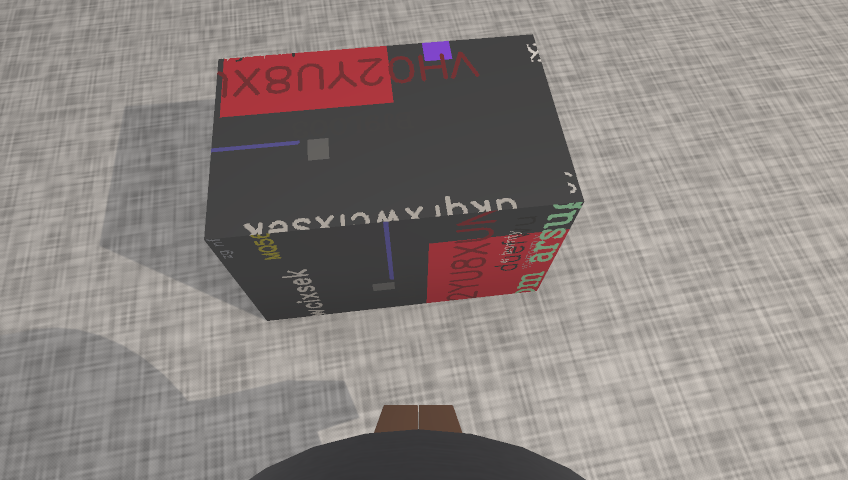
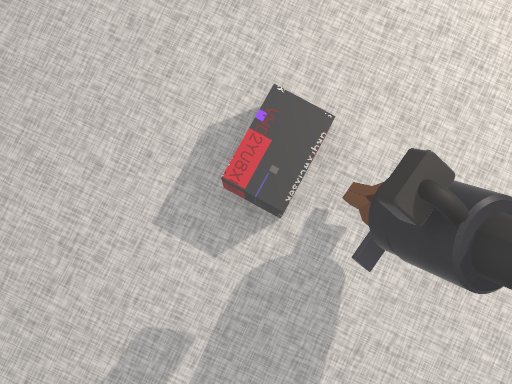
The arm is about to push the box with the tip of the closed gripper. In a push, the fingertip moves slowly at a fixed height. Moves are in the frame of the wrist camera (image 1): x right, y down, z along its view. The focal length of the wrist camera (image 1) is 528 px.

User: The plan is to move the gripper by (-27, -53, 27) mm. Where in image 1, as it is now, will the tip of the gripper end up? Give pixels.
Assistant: (328, 215)

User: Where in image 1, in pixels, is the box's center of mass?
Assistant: (392, 185)

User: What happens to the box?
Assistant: It slides, and turns clockwise by about 20° (seen from above).

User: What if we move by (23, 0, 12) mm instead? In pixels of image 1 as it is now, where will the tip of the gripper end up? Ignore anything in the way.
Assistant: (505, 409)

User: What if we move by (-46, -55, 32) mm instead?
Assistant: (270, 209)

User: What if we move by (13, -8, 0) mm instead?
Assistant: (469, 392)

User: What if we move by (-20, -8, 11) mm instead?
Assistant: (343, 382)

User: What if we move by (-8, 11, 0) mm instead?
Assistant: (385, 470)

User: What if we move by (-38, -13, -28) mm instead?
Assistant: (219, 410)
